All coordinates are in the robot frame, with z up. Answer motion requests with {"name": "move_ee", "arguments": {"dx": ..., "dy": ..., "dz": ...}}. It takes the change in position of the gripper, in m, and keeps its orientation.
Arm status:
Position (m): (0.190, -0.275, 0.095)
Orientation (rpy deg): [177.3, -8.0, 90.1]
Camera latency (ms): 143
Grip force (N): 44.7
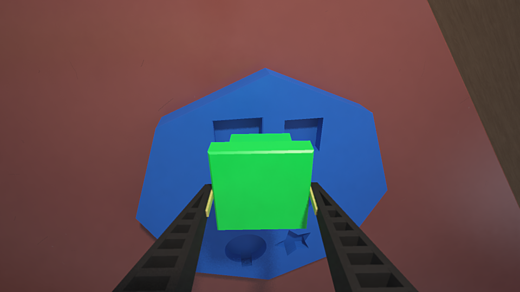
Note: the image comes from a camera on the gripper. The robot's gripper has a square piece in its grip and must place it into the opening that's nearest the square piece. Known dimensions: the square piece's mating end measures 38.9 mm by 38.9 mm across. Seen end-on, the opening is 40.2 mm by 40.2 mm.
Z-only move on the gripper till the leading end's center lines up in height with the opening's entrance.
{"name": "move_ee", "arguments": {"dx": 0.000, "dy": 0.000, "dz": -0.039}}
